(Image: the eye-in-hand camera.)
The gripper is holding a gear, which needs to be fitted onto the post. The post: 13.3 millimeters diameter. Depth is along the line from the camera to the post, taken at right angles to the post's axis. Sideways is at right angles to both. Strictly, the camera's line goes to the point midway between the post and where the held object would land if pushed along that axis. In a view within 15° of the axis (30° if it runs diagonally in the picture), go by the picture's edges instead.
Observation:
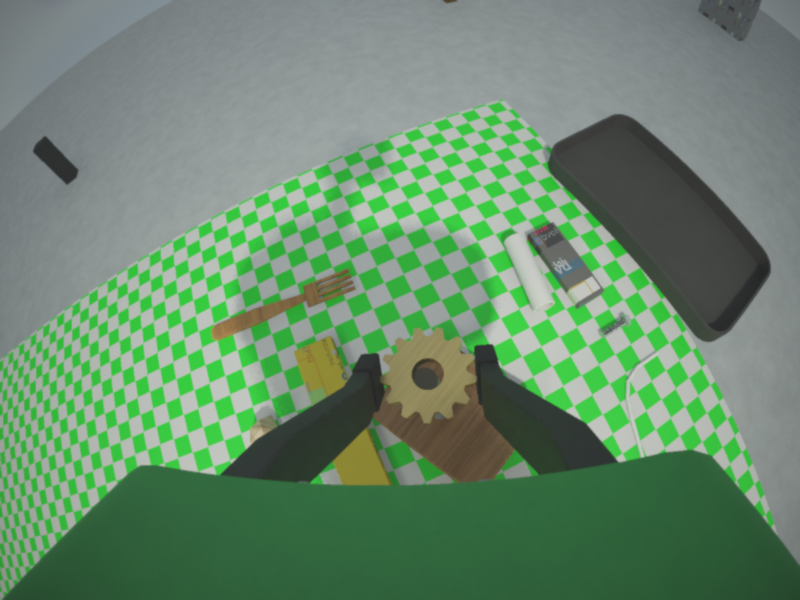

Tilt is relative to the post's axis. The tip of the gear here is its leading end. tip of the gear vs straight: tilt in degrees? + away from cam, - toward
+10°
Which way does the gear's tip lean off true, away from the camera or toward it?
Away
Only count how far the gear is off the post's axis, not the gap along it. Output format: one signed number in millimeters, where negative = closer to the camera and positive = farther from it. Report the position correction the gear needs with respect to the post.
2.0
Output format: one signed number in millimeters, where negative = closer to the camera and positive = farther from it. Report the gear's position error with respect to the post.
-2.0
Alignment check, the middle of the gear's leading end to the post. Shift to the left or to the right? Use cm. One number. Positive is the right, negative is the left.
-0.32
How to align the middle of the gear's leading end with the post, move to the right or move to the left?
left
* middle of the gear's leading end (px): (429,377)
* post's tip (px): (423,381)
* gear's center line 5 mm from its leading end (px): (428,375)
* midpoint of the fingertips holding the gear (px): (428,370)
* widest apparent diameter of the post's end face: 29 px
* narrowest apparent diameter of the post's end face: 27 px
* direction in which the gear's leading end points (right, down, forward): [0.16, 0.33, 0.93]
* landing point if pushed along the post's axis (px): (431,381)
